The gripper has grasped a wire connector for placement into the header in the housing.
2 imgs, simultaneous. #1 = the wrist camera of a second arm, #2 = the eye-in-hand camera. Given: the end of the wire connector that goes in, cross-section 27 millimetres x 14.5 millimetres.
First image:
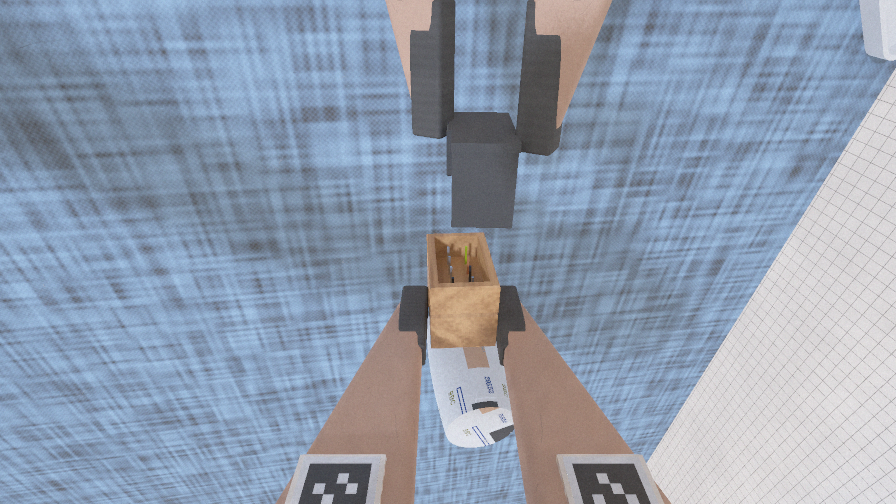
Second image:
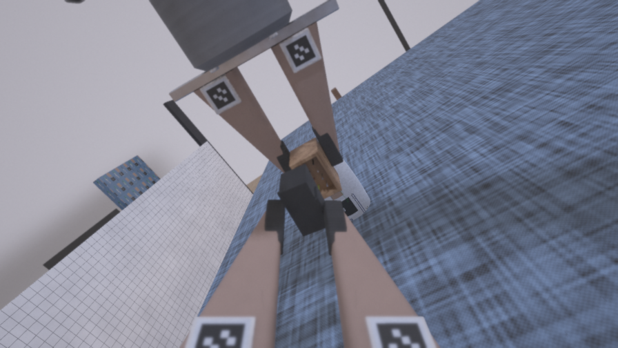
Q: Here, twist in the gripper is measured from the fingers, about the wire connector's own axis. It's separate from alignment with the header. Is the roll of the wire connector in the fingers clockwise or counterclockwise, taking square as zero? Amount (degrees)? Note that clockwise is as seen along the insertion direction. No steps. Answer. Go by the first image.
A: counterclockwise, 27°
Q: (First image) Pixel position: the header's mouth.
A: [459, 257]
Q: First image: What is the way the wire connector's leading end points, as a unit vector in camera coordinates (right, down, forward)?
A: [0.00, 0.86, 0.51]
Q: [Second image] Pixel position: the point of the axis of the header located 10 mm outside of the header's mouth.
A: [317, 187]
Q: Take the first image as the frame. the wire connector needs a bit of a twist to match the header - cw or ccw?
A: ccw
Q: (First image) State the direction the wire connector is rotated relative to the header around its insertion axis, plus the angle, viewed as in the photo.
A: clockwise, 5°
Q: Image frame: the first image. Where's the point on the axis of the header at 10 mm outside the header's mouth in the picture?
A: [460, 228]
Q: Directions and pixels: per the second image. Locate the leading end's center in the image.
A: [303, 188]
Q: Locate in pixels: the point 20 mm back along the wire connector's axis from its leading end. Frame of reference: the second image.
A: [304, 209]
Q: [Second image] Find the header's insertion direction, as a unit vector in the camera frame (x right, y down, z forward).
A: [-0.02, -0.47, 0.88]
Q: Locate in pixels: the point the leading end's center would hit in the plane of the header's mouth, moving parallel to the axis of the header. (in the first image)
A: [475, 274]
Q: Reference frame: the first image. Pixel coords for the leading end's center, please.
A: [479, 204]
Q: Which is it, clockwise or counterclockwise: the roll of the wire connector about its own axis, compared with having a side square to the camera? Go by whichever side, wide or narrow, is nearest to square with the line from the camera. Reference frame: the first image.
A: counterclockwise
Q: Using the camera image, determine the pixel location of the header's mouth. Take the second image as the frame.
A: [316, 178]
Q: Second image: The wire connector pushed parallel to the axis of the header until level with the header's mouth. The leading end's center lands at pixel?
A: [303, 169]
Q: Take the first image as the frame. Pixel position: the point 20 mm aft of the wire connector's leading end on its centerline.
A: [482, 129]
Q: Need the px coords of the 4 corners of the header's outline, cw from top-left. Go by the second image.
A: [294, 167], [316, 156], [337, 189], [316, 199]
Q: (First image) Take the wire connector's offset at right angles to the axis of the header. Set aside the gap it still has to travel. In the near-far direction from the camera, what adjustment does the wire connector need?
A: Move it farther from the camera.
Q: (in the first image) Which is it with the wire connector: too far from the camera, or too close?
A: Too close to the camera, 9.5 mm.
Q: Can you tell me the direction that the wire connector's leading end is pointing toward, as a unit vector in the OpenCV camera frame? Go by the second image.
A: [-0.02, -0.47, 0.88]
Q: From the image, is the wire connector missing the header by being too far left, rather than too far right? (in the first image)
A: No
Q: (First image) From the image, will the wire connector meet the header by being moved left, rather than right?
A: Yes
